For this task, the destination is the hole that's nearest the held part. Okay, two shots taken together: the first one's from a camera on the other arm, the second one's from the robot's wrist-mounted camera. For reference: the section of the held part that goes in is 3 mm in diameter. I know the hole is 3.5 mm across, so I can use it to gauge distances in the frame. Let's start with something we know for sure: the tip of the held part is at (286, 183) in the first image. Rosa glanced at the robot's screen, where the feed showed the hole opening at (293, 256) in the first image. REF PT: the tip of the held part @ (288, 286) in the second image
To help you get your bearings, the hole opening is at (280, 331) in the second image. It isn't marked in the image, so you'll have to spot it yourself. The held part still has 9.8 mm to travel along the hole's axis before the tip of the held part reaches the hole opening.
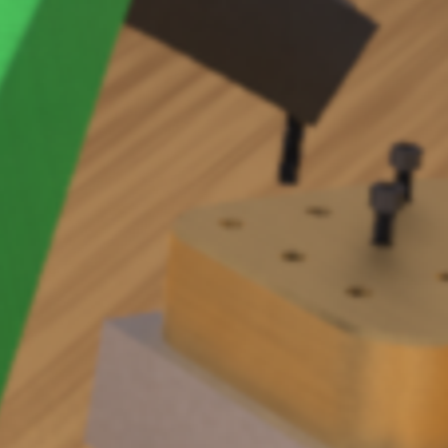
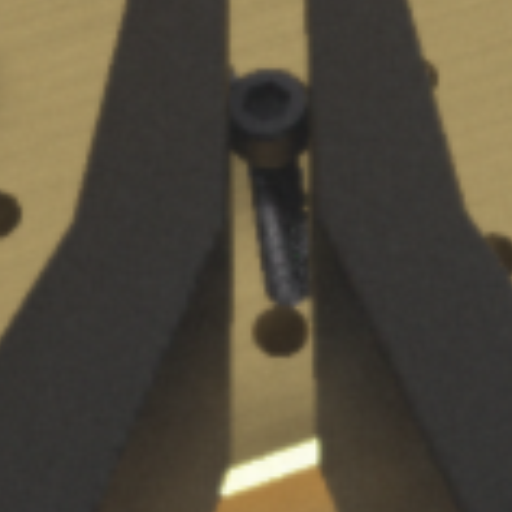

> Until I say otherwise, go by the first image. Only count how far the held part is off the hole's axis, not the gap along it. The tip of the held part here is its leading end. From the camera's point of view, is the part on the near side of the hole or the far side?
The near side.

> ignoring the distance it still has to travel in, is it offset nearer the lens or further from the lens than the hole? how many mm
nearer the lens, 1.2 mm

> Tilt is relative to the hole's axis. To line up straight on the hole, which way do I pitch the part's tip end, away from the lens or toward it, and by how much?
Away from the lens, 3°

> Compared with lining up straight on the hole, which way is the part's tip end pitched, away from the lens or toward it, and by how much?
Toward the lens, 3°
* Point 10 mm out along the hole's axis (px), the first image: (300, 180)
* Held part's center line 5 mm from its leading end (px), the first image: (292, 144)
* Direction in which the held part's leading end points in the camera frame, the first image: [-0.16, 0.98, 0.15]
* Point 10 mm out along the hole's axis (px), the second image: (277, 255)
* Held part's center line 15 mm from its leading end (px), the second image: (272, 145)
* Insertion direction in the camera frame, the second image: [-0.03, 0.58, 0.82]
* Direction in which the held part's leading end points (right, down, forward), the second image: [0.02, 0.62, 0.78]
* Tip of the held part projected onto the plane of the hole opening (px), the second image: (291, 360)
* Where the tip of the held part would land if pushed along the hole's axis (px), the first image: (279, 258)
